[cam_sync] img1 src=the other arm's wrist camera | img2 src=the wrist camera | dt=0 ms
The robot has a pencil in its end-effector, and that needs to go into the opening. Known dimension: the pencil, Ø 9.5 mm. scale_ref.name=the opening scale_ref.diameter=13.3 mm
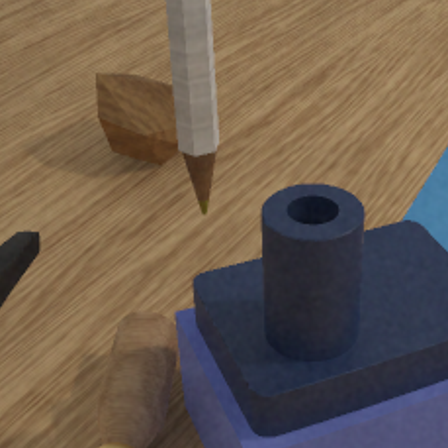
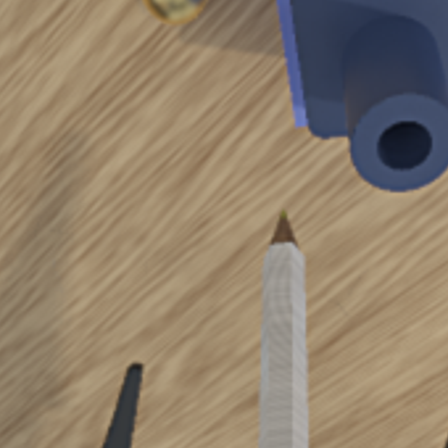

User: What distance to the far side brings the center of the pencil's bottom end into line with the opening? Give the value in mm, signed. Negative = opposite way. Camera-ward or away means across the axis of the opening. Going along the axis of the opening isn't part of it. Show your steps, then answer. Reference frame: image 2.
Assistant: Image 2: leading end at [283, 211], opening at [404, 146]
Image 1: leading end at [204, 214], opening at [312, 209]
Let g be the gap along the axis, d the offset away from image 2's camera, and s the offset to the right in image 2
s ≈ -30.2 mm
In image 2 it looks 8.3 mm out along the axis: 0.53 g + 0.84 d + 0.1 s = 8.3
In image 1 it looks -1.3 mm out along the axis: 0.84 g - 0.5 d + 0.22 s = -1.3
Solving: g = 10.5 mm, d = 6.9 mm
So: -6.9

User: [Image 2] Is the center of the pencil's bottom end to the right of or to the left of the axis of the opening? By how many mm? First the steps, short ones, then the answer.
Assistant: Leading end at [283, 211], opening at [404, 146]
Gap along the axis ≈ 10.6 mm
Pushed straight in, it lands at [283, 186]
Its miss has a component of 124.6 px left
Scale that way ≈ 4.12 px/mm
Offset = 124.6 / 4.12 = 30.2 mm
So: 30.2 mm left
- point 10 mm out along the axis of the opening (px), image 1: [313, 175]
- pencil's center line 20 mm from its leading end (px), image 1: [198, 138]
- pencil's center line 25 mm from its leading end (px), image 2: [283, 277]
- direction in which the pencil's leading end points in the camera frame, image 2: [0.00, -0.76, 0.65]
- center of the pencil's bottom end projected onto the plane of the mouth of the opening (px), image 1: [207, 251]

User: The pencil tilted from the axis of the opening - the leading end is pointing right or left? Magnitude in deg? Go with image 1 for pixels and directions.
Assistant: 1 deg right
